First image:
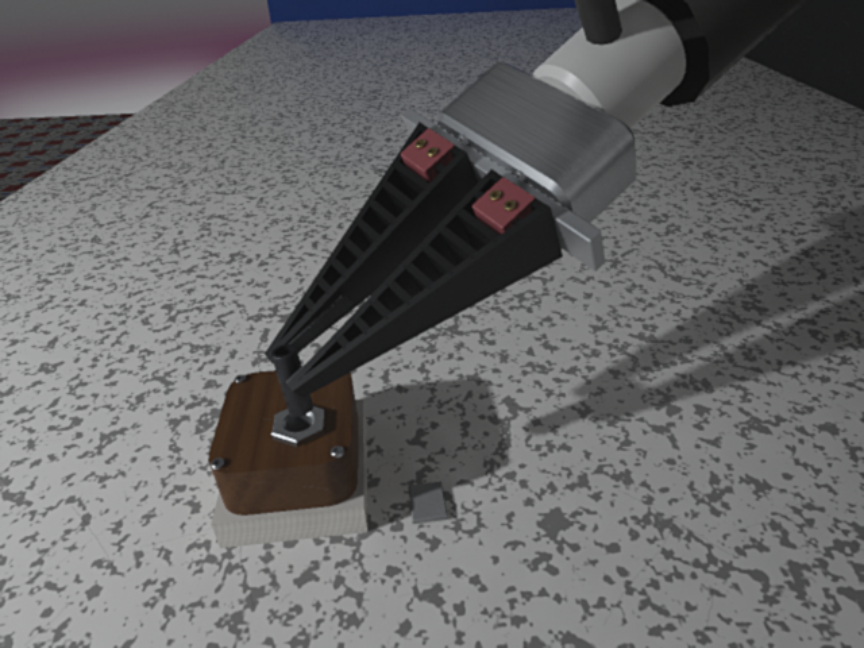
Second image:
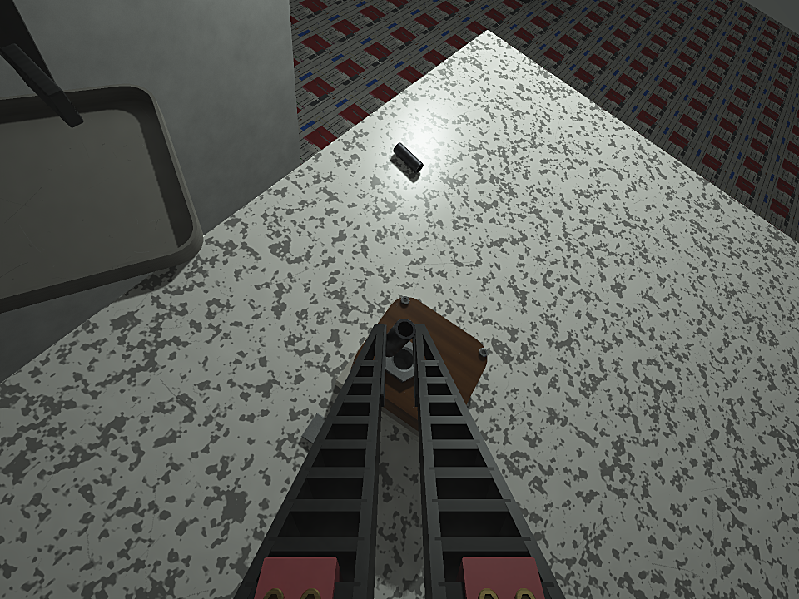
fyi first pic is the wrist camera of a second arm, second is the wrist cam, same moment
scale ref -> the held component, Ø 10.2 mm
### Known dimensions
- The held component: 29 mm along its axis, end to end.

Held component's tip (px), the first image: (301, 408)
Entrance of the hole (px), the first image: (298, 421)
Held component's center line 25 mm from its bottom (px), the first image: (286, 358)
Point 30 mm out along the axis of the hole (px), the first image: (286, 367)
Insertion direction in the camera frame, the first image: [0.04, 0.83, 0.56]
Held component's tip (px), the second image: (388, 347)
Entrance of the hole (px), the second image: (403, 359)
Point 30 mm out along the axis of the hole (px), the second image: (416, 344)
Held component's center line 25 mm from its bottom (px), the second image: (403, 331)
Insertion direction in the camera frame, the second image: [-0.20, 0.39, 0.90]
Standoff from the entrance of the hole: 16.1 mm
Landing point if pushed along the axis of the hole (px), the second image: (383, 355)
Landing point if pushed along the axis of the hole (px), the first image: (307, 437)
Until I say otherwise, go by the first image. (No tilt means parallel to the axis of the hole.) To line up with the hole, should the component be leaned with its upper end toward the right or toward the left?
Its upper end should be leaned toward the right.
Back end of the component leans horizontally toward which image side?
Left
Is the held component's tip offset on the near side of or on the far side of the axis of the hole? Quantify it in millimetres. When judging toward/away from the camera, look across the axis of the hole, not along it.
Near side, 11.5 mm
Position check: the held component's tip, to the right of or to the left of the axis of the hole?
Right
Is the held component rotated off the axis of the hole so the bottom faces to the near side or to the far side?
Near side
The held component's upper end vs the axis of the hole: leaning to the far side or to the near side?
Far side
